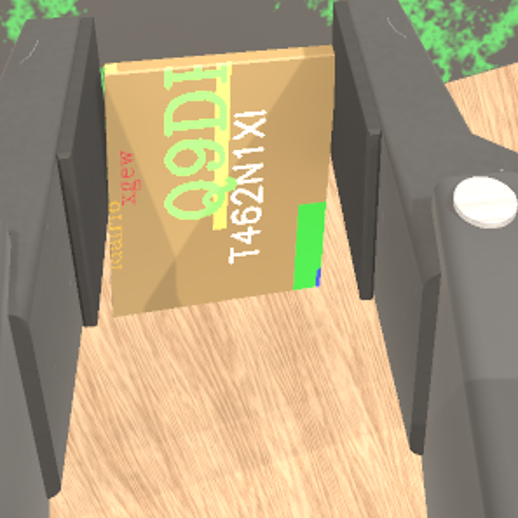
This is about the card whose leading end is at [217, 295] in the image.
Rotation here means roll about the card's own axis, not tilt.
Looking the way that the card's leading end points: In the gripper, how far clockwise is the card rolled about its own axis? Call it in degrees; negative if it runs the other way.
-7
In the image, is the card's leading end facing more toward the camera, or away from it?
Away
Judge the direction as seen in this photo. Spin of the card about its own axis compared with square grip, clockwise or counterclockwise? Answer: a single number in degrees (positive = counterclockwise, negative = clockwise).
7
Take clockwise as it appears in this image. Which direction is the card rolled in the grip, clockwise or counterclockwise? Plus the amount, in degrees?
7 degrees counterclockwise
